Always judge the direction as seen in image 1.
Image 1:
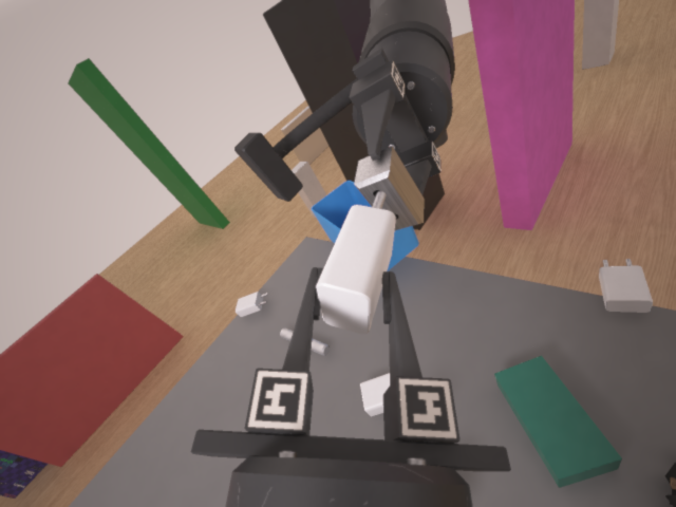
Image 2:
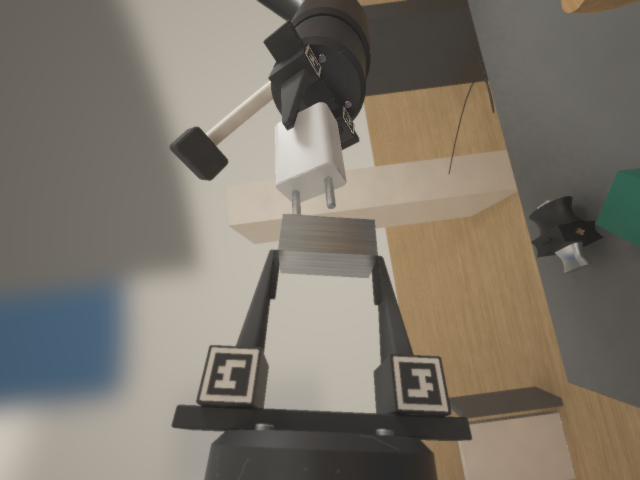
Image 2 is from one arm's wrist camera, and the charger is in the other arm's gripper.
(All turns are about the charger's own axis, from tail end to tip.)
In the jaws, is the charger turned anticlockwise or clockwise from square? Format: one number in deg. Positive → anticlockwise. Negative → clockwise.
5.7

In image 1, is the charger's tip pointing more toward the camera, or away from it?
Away

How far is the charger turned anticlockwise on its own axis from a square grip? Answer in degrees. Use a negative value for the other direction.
5.7
